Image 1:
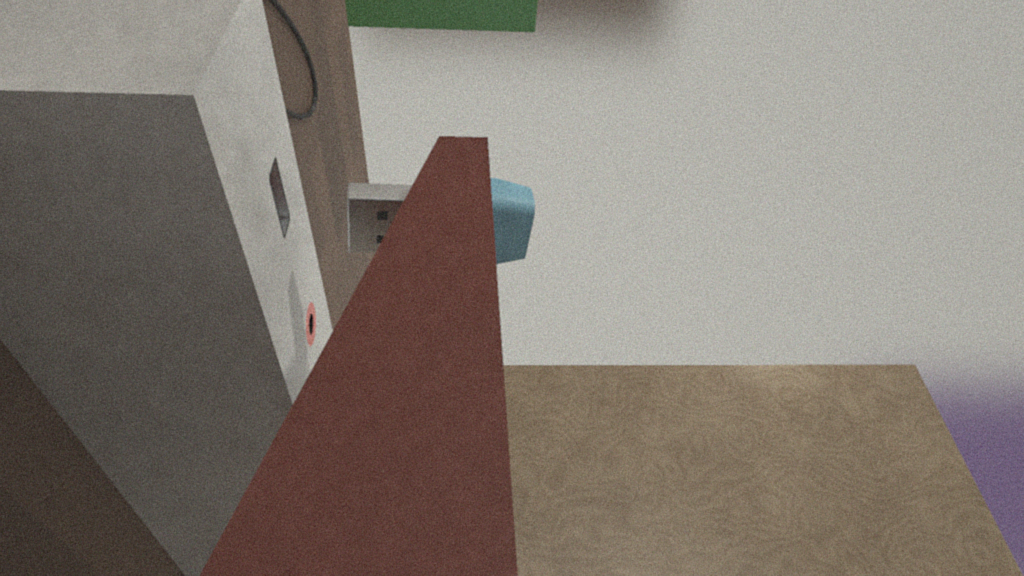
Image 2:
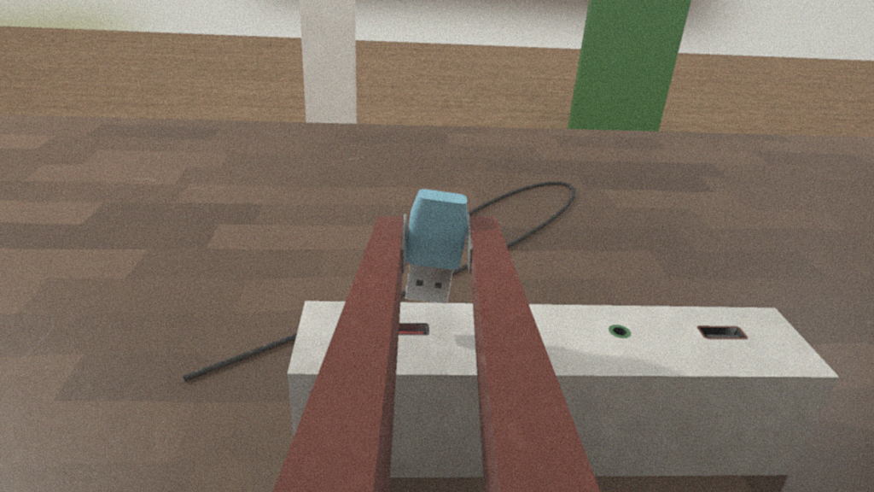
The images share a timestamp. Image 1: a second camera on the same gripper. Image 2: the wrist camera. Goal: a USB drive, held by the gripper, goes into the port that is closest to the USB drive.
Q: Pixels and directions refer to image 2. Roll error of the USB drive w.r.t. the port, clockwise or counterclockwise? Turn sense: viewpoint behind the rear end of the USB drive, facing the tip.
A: clockwise
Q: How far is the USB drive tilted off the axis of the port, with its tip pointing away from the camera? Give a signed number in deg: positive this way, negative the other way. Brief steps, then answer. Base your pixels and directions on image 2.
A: If it were straight, the USB drive would be seen about 55° from end-on
It's seen about 60° from end-on
Its rear end leans 60 - 55 = 5° farther from the camera, so its tip points closer to the camera
Final answer: -5
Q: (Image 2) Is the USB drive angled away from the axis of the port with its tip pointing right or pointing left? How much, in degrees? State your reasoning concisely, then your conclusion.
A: Tip at [426, 297]
30 mm back along its center line: [442, 200]
If it were straight, that would be at [431, 203]
The difference has a component of 10.9 px right
At about 3.8 px/mm, that's 10.9 / 3.8 = 2.9 mm
Its rear end leans asin(2.9 / 30) = 6° that way, so its tip points left
Final answer: left, 6°
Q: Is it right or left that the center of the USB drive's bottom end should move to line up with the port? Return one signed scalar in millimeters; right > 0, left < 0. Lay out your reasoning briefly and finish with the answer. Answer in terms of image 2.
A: Tip at [426, 297], port at [406, 328]
Gap along the axis ≈ 10.1 mm
Pushed straight in, it lands at [424, 326]
Its miss has a component of 17.8 px right
Scale that way ≈ 3.41 px/mm
Offset = 17.8 / 3.41 = 5.2 mm
Final answer: -5.2
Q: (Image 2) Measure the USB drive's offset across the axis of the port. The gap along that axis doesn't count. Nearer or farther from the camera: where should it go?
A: nearer
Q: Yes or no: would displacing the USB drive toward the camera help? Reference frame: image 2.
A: Yes
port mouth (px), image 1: [279, 198]
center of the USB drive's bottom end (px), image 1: [348, 218]
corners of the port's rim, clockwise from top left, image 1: [275, 159], [289, 217], [284, 236], [269, 178]
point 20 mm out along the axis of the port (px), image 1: [404, 200]
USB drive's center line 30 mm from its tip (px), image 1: [520, 223]
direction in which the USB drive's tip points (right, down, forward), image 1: [-0.98, -0.02, -0.20]
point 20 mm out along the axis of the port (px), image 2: [408, 271]
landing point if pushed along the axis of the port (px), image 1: [287, 217]
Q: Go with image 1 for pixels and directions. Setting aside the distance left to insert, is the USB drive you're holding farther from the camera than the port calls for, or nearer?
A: Farther
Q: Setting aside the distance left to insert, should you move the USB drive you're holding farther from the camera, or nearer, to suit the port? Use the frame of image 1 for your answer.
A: Nearer
